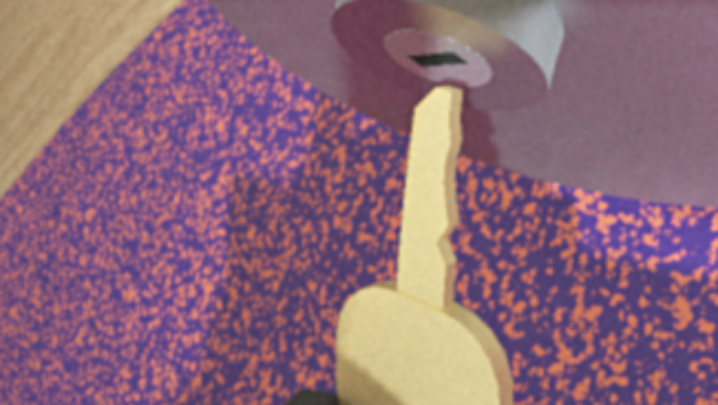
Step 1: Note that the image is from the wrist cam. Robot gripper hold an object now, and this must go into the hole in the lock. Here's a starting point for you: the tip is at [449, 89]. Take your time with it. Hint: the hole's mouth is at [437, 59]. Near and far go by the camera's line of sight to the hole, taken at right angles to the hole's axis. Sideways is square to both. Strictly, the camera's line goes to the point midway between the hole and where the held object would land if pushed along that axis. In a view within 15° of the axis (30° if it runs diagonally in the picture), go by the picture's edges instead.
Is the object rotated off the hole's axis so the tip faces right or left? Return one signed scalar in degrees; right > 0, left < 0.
-8.8
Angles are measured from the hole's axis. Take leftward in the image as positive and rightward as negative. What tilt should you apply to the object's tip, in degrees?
-8.8°
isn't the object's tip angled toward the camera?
yes
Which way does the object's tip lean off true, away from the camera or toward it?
Toward
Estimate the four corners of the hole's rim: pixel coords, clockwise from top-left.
[406, 55], [453, 51], [469, 63], [422, 67]
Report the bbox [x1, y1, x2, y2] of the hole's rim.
[406, 51, 469, 67]
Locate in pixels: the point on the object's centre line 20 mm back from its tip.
[428, 260]
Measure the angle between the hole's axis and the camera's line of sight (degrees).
68.2
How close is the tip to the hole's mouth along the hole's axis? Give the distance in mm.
2.7 mm
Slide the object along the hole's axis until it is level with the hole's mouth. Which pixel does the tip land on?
[456, 67]
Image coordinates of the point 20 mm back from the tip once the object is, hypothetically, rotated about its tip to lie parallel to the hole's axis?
[401, 267]
